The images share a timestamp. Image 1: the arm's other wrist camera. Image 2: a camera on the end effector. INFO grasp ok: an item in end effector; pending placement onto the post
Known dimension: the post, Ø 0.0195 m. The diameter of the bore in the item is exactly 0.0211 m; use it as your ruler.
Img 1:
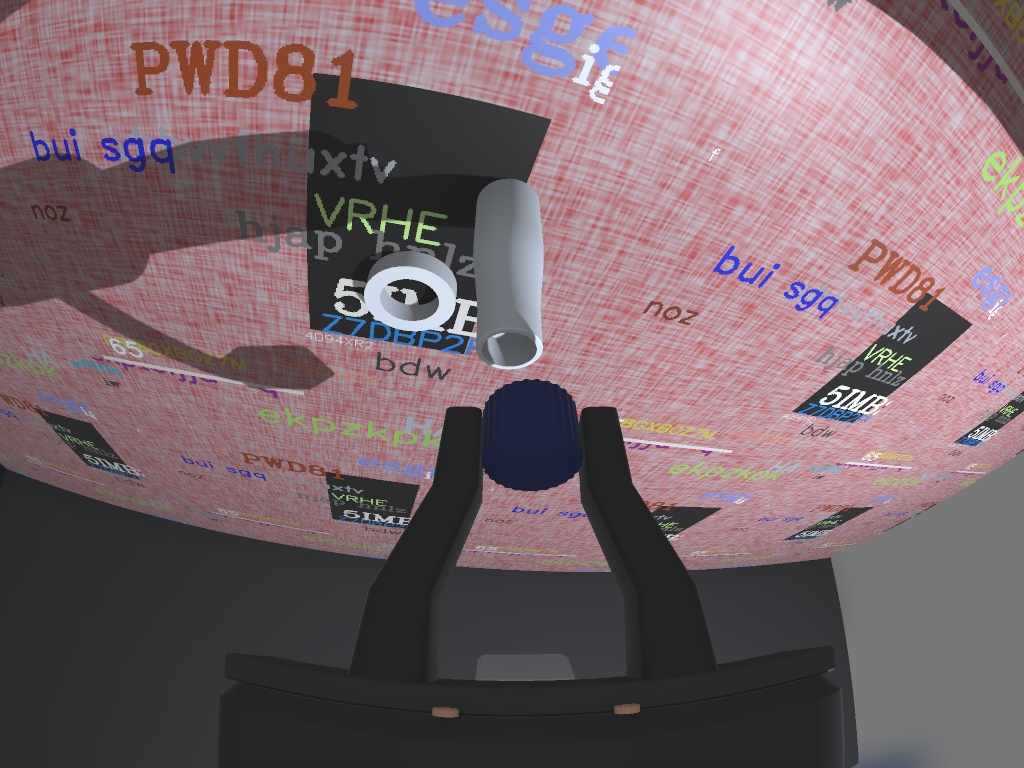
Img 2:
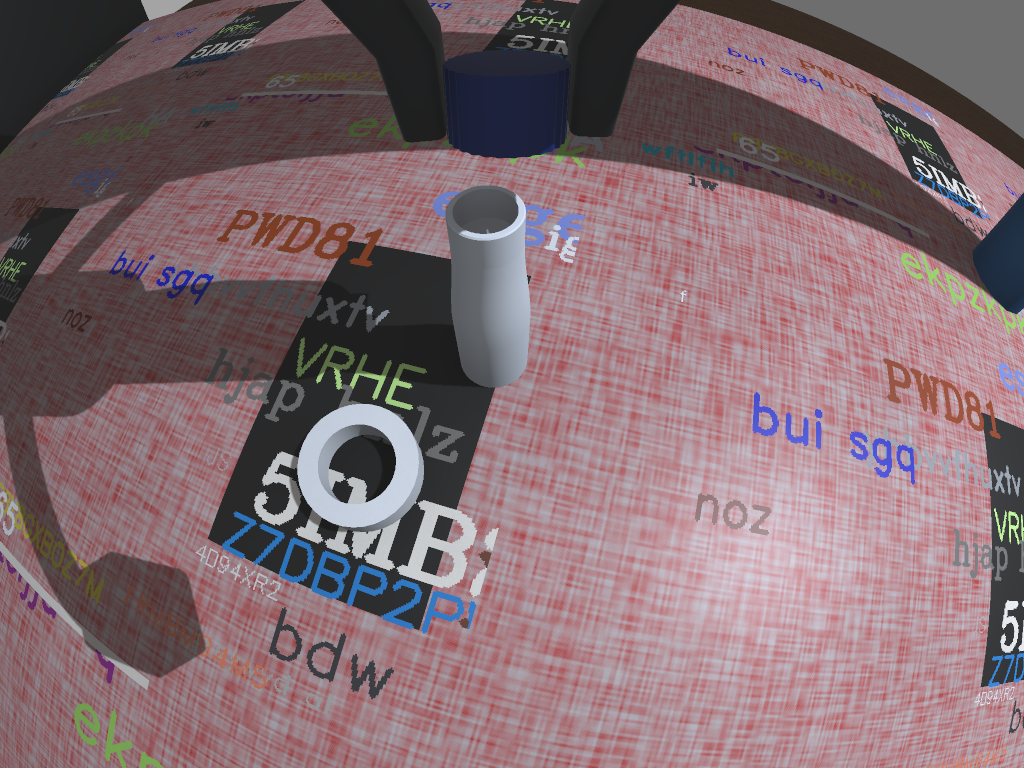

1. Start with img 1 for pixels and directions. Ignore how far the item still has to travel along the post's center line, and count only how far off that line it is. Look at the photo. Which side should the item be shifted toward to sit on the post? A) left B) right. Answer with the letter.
A
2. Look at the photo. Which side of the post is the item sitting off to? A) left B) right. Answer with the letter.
B
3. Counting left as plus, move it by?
5 mm
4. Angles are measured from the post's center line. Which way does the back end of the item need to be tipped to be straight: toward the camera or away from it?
The back end needs to be tipped away from the camera.
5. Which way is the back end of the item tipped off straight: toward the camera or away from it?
The back end is tipped toward the camera.
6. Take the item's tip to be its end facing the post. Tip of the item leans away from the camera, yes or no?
Yes
